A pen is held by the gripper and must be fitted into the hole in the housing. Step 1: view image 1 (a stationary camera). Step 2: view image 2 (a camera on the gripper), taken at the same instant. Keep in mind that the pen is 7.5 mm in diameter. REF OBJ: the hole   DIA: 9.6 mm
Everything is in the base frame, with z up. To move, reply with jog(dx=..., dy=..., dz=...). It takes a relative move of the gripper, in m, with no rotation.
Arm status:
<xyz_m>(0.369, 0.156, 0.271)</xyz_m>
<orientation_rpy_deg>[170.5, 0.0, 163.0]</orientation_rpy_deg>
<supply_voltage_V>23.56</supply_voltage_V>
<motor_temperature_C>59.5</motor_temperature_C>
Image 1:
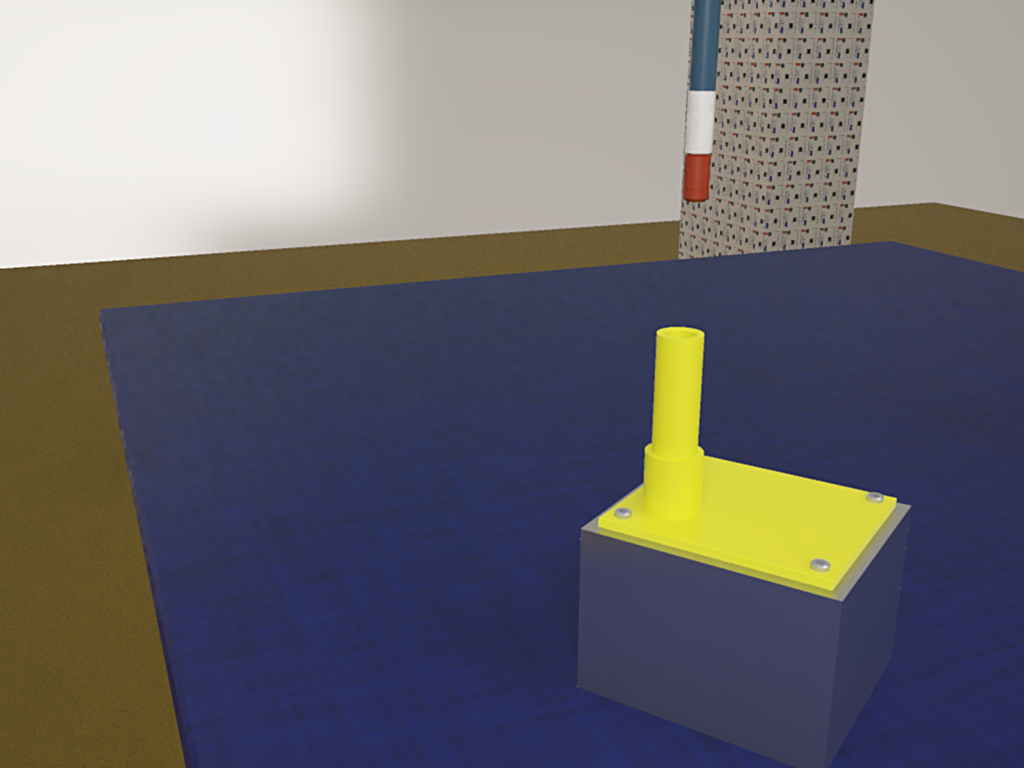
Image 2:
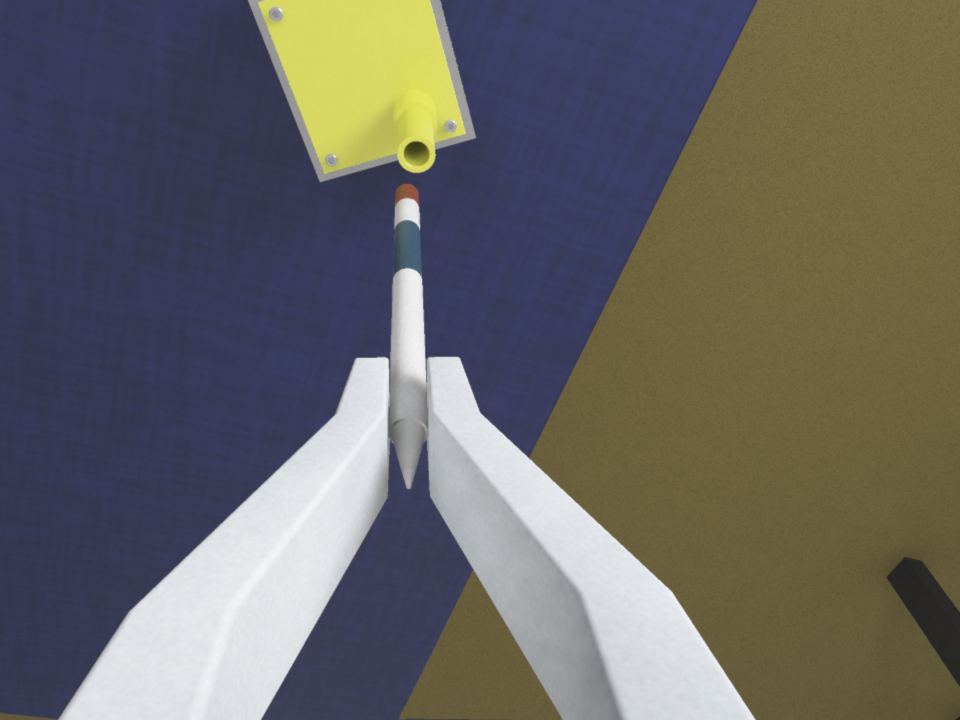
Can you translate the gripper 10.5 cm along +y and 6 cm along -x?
jog(dx=-0.060, dy=0.105, dz=0.000)
